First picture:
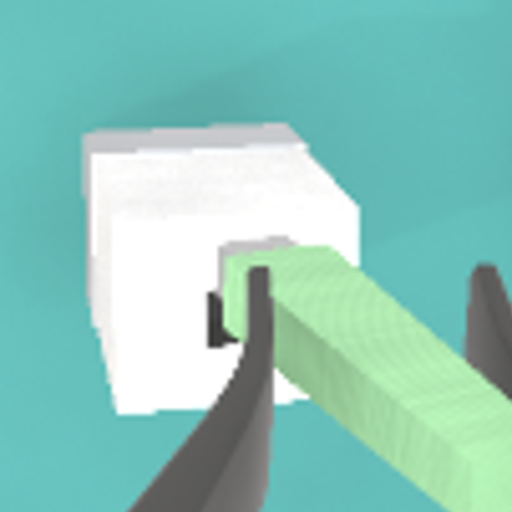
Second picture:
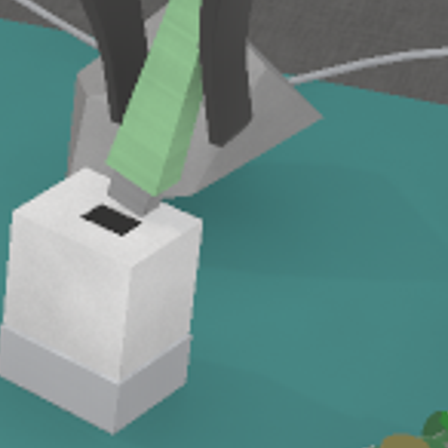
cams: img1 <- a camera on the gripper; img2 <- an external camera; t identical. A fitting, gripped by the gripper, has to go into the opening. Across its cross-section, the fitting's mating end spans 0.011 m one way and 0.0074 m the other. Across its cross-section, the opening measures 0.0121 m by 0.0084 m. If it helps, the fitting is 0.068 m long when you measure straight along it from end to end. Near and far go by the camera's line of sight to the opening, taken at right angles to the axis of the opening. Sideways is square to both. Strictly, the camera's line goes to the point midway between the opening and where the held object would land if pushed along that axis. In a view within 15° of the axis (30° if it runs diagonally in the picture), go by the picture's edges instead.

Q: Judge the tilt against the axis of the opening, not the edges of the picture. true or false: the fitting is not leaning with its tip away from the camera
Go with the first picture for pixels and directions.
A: true

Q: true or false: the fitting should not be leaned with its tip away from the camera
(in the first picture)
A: false

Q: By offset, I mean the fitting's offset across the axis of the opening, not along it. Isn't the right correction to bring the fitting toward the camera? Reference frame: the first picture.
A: No

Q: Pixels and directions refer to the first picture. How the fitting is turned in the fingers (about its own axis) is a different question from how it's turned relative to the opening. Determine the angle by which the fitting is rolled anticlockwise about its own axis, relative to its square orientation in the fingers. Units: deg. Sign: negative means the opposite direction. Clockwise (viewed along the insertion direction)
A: -1.2

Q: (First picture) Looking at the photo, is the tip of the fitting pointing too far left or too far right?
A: It's pointing too far left.

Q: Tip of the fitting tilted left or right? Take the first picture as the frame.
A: Left
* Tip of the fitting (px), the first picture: (248, 262)
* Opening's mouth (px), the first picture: (248, 316)
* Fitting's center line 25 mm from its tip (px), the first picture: (325, 327)
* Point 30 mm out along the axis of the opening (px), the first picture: (294, 407)
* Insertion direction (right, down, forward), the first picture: [-0.09, -0.21, 0.97]
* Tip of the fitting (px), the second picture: (132, 201)
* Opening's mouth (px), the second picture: (111, 219)
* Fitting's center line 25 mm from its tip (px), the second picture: (158, 123)
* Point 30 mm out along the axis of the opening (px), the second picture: (122, 113)
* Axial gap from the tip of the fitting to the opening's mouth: 1.2 mm
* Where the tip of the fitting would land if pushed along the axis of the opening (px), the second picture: (132, 205)
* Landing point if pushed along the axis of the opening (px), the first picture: (247, 259)

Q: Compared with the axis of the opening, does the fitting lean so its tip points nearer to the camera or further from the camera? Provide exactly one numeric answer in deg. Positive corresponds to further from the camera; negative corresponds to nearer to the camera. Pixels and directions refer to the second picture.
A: 6.9

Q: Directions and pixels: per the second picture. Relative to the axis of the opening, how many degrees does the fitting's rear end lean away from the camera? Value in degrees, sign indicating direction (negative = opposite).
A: -6.9

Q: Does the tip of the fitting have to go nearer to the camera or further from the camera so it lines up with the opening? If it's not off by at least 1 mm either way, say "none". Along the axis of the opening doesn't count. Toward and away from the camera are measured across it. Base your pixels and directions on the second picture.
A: Nearer

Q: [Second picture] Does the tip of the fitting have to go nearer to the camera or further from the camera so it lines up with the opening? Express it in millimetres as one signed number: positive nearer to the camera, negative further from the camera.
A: 7.7
